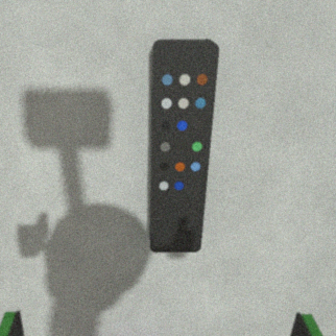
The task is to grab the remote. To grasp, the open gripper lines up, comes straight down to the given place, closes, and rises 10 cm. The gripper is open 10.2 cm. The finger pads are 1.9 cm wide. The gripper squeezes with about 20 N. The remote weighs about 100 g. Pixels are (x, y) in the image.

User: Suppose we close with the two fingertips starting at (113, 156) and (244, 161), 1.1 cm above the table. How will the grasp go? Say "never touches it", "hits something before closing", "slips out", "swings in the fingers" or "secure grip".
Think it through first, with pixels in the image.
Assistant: Way in: clear.
The fingers overlap it by 0.7 cm from their tips.
Width at the pads: 4.4 cm
Once gripped, the pads press on it head-on.
Weight: about 100 g
Center of mass: (179, 157), 0.1 cm horizontally from the middle of where it's gripped
The pads can hold that.
Answer: secure grip
